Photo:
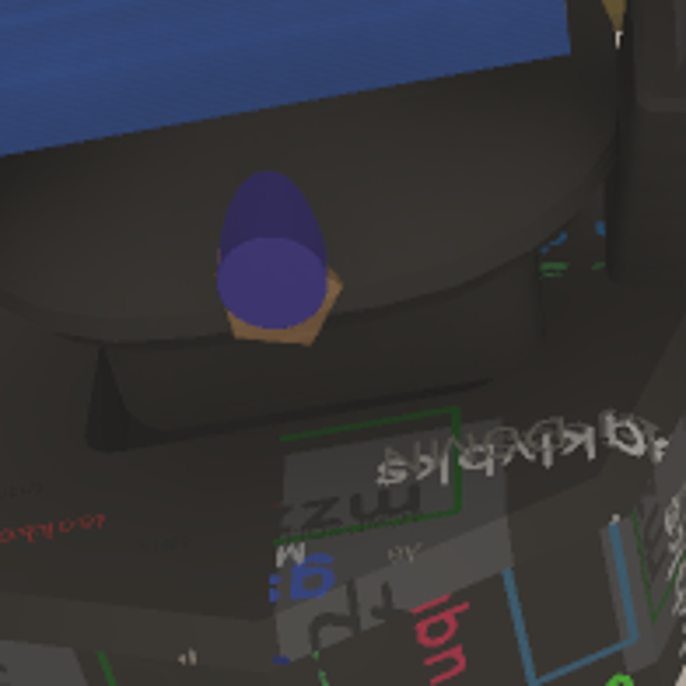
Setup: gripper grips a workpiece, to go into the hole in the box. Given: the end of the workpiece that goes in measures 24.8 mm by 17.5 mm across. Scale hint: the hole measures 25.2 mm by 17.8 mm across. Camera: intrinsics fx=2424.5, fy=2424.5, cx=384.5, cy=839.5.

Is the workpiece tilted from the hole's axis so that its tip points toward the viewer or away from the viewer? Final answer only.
away
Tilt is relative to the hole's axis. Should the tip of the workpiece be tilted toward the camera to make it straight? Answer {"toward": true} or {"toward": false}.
{"toward": true}
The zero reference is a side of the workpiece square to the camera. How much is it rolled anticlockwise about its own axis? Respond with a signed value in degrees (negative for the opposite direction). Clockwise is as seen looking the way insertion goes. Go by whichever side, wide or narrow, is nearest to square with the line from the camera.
-9
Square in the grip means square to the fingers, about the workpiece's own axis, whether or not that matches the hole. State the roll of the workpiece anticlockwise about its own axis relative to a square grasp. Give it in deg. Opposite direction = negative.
0
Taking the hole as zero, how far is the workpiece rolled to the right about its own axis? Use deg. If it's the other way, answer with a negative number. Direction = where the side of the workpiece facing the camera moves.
0
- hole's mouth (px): [295, 335]
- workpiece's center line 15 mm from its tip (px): [281, 97]
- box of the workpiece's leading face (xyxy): [139, 201, 539, 434]
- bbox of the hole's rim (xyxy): [80, 220, 504, 458]
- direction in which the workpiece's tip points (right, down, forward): [0.19, 0.64, 0.74]
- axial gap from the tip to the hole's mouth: 0.9 mm
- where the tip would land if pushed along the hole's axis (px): [341, 328]
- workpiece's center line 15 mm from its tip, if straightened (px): [277, 88]
